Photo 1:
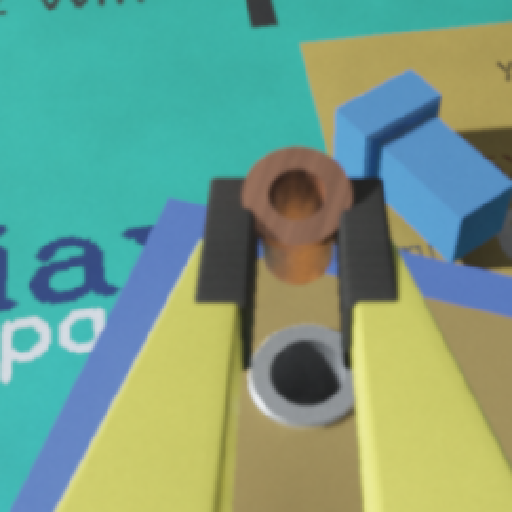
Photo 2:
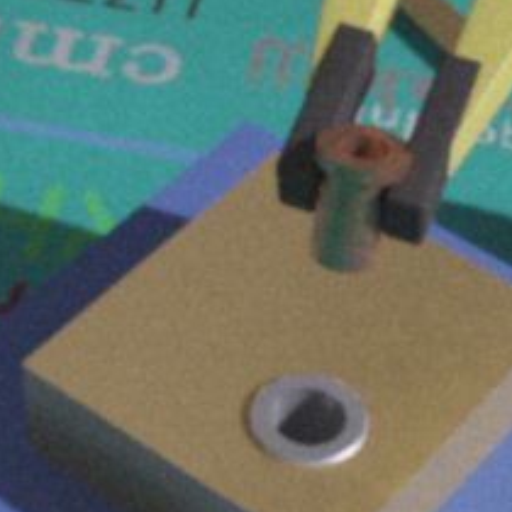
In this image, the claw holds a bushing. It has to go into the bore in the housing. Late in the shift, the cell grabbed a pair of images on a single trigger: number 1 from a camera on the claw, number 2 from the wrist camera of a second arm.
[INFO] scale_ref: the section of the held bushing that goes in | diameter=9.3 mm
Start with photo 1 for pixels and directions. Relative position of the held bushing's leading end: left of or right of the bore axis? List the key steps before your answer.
Lower end at (297, 250), bore at (307, 372)
Gap along the axis ≈ 33.3 mm
Pushed straight in, it lands at (297, 379)
Its miss has a component of 9.7 px left
Scale that way ≈ 6.39 px/mm
Offset = 9.7 / 6.39 = 1.5 mm
Answer: left
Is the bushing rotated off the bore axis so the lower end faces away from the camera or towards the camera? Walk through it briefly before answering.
Lower end at (297, 250)
10 mm back along its center line: (297, 217)
If it were straight, that would be at (297, 201)
The difference has a component of 14.6 px towards the camera
At about 6.42 px/mm, that's 14.6 / 6.42 = 2.3 mm
Its upper end leans asin(2.3 / 10) = 13° that way, so its lower end points away from the camera
Answer: away
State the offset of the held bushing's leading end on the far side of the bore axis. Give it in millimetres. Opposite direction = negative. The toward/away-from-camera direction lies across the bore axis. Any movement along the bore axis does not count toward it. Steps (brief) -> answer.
Photo 1: lower end at (297, 250), bore at (307, 372)
Photo 2: lower end at (342, 254), bore at (309, 416)
Let g be the gap along the axis, d the offset away from photo 1's camera, and s the offset to the right in photo 1
s ≈ -1.5 mm
In photo 1 it looks 15.4 mm out along the axis: 0.49 g + 0.87 d + 0.01 s = 15.4
In photo 2 it looks 22.3 mm out along the axis: 0.65 g - 0.73 d + 0.2 s = 22.3
Solving: g = 33.5 mm, d = -1.1 mm
Answer: -1.1
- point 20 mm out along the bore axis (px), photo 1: (308, 300)
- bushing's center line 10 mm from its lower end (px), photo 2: (355, 189)
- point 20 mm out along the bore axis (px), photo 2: (320, 325)
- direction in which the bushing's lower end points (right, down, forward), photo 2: [-0.13, 0.70, 0.70]
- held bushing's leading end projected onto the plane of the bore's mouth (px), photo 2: (321, 414)
